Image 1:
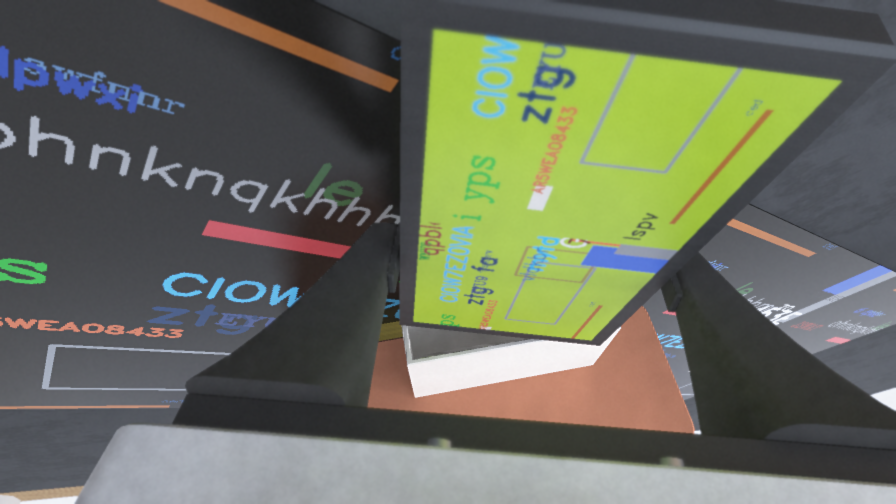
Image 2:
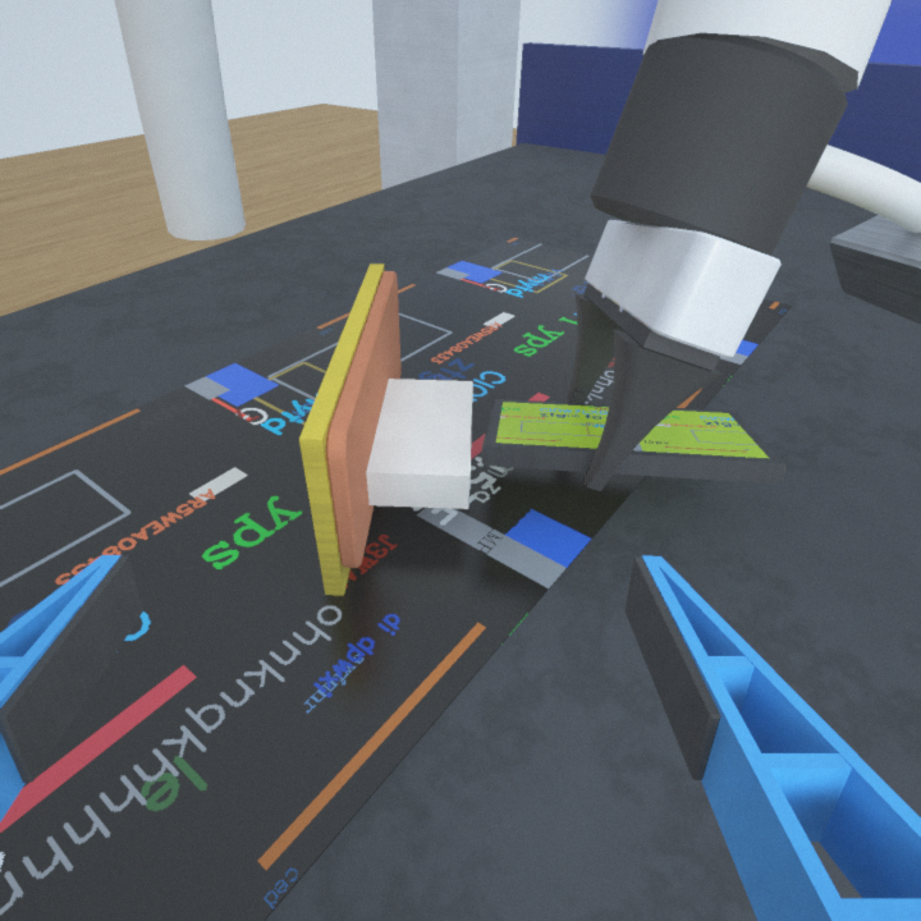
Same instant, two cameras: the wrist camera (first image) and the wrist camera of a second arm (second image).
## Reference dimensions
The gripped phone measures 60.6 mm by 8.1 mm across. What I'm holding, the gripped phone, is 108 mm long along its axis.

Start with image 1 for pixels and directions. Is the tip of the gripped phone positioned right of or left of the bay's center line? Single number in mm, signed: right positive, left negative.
-2.9
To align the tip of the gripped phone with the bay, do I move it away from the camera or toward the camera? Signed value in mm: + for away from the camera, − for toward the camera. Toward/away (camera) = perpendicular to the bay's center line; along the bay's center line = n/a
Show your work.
Image 1: tip at (500, 324), bay at (510, 322)
Image 2: tip at (487, 428), bay at (471, 439)
Let g be the gap along the axis, d the offset away from image 1's camera, and s the offset to the right in image 1
s ≈ -2.9 mm
In image 1 it looks -1.4 mm out along the axis: 0.39 g + 0.92 d + 0.02 s = -1.4
In image 2 it looks 6.7 mm out along the axis: 1.0 g = 6.7
Solving: g = 6.7 mm, d = -4.3 mm
So: +4.3
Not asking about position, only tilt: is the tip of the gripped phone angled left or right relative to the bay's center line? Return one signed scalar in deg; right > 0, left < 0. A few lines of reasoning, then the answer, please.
Tip at (500, 324)
50 mm back along its center line: (539, 241)
If it were straight, that would be at (518, 237)
The difference has a component of 20.8 px right
At about 4.59 px/mm, that's 20.8 / 4.59 = 4.5 mm
Its rear end leans asin(4.5 / 50) = 5° that way, so its tip points left
So: -5
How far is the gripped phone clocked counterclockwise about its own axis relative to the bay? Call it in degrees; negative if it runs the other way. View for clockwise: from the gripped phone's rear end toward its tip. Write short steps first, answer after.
Across its tip, its midline runs from (404, 314) to (594, 334)
Matched to the bay, that would run from (404, 337) to (590, 311)
So it's rolled about 15° clockwise
So: -15
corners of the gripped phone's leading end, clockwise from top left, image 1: (405, 305), (594, 325), (595, 343), (403, 323)
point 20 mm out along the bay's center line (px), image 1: (517, 295)
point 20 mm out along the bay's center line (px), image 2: (519, 441)
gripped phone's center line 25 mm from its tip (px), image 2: (547, 432)
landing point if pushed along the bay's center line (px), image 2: (471, 428)
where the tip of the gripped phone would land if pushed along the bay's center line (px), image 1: (498, 332)
